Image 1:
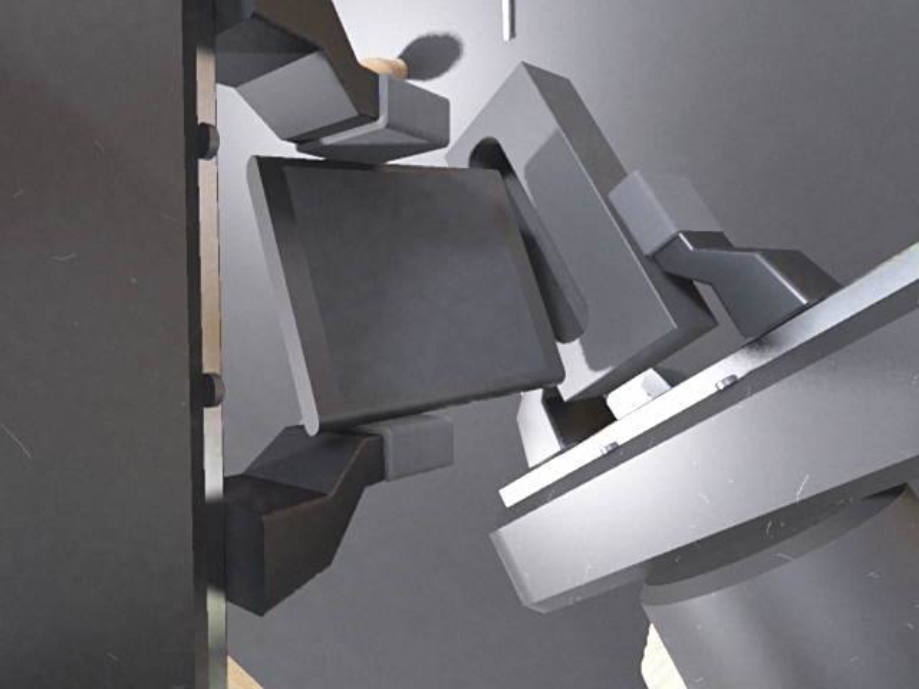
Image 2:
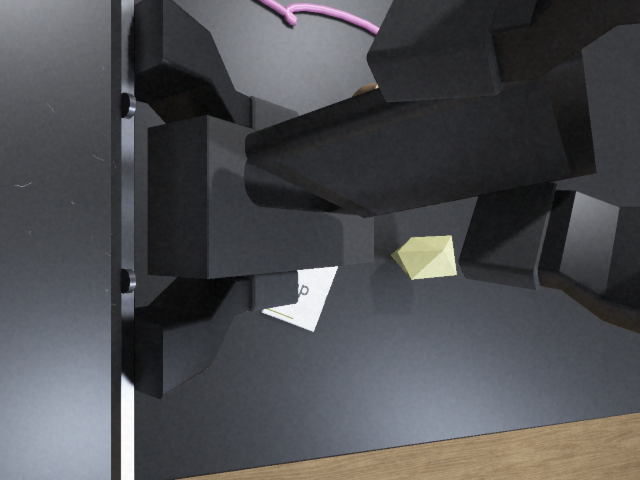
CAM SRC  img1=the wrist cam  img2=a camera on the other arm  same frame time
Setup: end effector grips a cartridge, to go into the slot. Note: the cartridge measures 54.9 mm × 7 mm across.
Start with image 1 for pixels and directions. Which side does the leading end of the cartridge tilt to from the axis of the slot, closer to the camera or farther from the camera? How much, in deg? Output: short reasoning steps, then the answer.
Leading end at (523, 275)
50 mm back along its center line: (328, 287)
If it were straight, that would be at (345, 269)
The difference has a component of 19.2 px farther from the camera
At about 2.98 px/mm, that's 19.2 / 2.98 = 6.4 mm
Its back end leans asin(6.4 / 50) = 7° that way, so its leading end points closer to the camera
Final answer: 7 deg closer
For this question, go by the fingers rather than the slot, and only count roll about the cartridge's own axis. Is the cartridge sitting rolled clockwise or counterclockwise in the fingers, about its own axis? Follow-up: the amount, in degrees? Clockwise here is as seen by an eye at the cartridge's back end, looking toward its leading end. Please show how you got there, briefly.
Across its leading end, its midline runs from (490, 173) to (558, 384)
Square in the fingers, that would run from (514, 158) to (531, 388)
So it's rolled about 20° counterclockwise
Final answer: 20 deg counterclockwise
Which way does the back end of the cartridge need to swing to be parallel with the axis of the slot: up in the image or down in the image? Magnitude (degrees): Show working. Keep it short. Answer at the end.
Leading end at (523, 275)
50 mm back along its center line: (328, 287)
If it were straight, that would be at (345, 269)
The difference has a component of 20.3 px down in the image
At about 5.33 px/mm, that's 20.3 / 5.33 = 3.8 mm
Its back end leans asin(3.8 / 50) = 4° that way, so its leading end points up in the image
Final answer: 4 deg up
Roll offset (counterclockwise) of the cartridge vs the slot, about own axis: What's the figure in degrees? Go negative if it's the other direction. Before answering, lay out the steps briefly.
Across its leading end, its midline runs from (490, 173) to (558, 384)
Matched to the slot, that would run from (479, 186) to (572, 375)
So it's rolled about 10° clockwise
Final answer: -10
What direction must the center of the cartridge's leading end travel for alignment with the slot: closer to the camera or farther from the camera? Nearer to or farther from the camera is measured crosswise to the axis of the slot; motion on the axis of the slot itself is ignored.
Farther
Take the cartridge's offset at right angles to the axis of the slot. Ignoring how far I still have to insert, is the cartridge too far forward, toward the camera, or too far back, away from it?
It's too far forward.
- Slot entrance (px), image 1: (523, 235)
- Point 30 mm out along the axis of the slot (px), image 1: (434, 226)
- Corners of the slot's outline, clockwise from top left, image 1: (490, 127), (595, 323), (558, 351), (462, 161)
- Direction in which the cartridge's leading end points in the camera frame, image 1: [0.81, -0.11, 0.58]
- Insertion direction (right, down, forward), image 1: [0.72, -0.05, 0.69]
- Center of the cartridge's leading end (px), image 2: (318, 183)
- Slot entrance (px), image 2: (317, 188)
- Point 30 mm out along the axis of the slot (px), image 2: (417, 181)
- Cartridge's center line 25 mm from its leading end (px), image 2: (411, 159)
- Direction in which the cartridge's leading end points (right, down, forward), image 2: [-0.84, 0.15, 0.52]
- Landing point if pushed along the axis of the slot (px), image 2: (291, 185)
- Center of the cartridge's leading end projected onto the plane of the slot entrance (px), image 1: (545, 275)
